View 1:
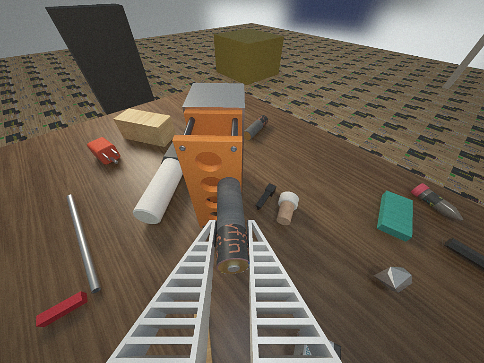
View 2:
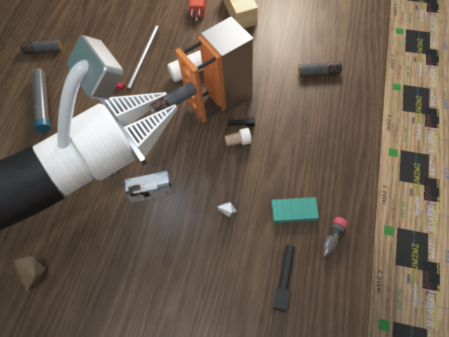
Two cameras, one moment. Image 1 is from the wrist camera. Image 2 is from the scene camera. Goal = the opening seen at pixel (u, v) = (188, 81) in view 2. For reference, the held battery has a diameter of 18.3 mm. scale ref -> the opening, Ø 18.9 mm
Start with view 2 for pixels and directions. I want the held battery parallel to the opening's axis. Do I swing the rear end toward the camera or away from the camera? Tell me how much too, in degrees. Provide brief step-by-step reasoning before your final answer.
If it were straight, the held battery would be seen about 75° from end-on
It's seen about 67° from end-on
Its rear end leans 75 - 67 = 8° toward the camera, so its tip points away from the camera
So: 8 degrees away

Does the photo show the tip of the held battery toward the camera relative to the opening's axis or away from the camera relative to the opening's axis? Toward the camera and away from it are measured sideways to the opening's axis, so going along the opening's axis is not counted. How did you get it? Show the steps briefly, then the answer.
View 2: tip at (192,87), opening at (188,81)
View 1: tip at (228,185), opening at (212,184)
Let g be the gap along the axis, d the offset away from view 2's camera, and s the offset downward in view 2
s ≈ 10.1 mm
In view 2 it looks -0.9 mm out along the axis: 0.97 g + 0.25 d = -0.9
In view 1 it looks 12.9 mm across the axis (right is positive): -0.43 d + 0.9 s = 12.9
Solving: g = 1.4 mm, d = -8.9 mm
So: Toward

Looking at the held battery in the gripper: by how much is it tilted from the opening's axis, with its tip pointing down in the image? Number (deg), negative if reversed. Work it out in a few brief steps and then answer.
Tip at (192,87)
50 mm back along its center line: (162,105)
If it were straight, that would be at (161,106)
The difference has a component of 0.0 px up in the image
At about 0.78 px/mm, that's 0.0 / 0.78 = 0.0 mm
Its rear end leans asin(0.0 / 50) = 0° that way
So: 0

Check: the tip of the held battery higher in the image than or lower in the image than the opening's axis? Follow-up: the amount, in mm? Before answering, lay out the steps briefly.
Tip at (192,87), opening at (188,81)
Gap along the axis ≈ 1.4 mm
Pushed straight in, it lands at (193,87)
Its miss has a component of 7.7 px down in the image
Scale that way ≈ 0.76 px/mm
Offset = 7.7 / 0.76 = 10.1 mm
So: 10.1 mm lower
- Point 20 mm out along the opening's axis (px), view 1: (209,205)
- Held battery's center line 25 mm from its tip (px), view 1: (230,209)
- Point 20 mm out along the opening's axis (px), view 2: (176,88)
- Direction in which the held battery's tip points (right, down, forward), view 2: [0.77, -0.53, 0.36]
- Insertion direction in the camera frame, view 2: [0.82, -0.53, 0.22]
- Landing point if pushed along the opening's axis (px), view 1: (228,184)

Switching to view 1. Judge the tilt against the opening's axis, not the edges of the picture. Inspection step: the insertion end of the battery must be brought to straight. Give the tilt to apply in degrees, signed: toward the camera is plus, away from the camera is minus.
8°
